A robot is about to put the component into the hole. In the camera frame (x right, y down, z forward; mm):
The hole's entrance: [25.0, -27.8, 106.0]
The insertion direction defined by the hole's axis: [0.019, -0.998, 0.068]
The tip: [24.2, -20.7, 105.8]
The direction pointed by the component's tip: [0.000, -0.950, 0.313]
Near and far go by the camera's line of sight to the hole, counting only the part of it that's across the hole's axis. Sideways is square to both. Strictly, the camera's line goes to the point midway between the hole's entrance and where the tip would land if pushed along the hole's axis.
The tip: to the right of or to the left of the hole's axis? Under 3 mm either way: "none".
none
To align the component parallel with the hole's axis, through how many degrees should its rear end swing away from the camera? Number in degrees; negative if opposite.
14
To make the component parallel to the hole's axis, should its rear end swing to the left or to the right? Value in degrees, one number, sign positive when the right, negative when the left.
-4
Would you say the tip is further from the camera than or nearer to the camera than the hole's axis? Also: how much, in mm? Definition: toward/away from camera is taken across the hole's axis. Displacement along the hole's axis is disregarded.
further, 0.2 mm
